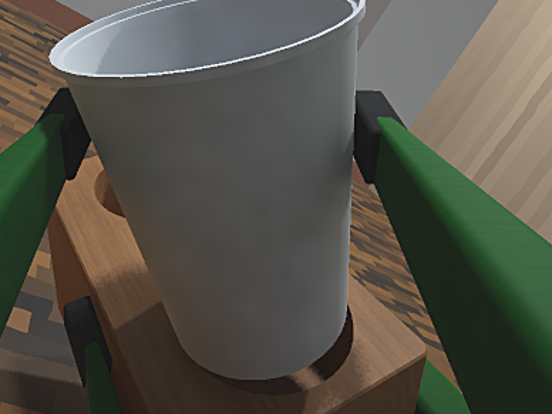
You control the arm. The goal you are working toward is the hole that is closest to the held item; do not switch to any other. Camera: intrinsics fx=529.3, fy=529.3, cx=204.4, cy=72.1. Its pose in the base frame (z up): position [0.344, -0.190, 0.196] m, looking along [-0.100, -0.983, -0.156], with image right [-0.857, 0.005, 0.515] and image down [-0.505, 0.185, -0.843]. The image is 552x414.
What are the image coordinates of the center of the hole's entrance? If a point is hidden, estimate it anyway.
(263, 312)

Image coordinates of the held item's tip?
(258, 304)

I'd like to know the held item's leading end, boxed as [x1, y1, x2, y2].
[174, 247, 346, 380]

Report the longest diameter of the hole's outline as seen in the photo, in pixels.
179 px

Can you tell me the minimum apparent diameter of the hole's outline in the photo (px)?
140 px

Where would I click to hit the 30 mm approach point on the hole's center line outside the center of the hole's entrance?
(268, 228)

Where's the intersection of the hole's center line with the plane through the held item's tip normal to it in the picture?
(264, 297)

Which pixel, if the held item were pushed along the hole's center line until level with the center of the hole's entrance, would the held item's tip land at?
(257, 319)

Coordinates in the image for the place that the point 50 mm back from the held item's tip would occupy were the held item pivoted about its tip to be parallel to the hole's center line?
(266, 148)

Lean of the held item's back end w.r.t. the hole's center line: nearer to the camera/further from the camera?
further

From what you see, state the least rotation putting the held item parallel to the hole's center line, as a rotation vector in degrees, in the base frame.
[-2, -10, 4]

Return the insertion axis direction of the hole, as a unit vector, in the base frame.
[-0.50, -0.20, -0.84]

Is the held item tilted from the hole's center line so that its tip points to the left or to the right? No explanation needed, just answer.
right

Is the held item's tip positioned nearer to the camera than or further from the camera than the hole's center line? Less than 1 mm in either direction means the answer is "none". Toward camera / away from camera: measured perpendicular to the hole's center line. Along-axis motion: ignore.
nearer

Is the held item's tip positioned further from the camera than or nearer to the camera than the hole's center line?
nearer

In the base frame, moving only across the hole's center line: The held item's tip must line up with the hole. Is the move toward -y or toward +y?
-y
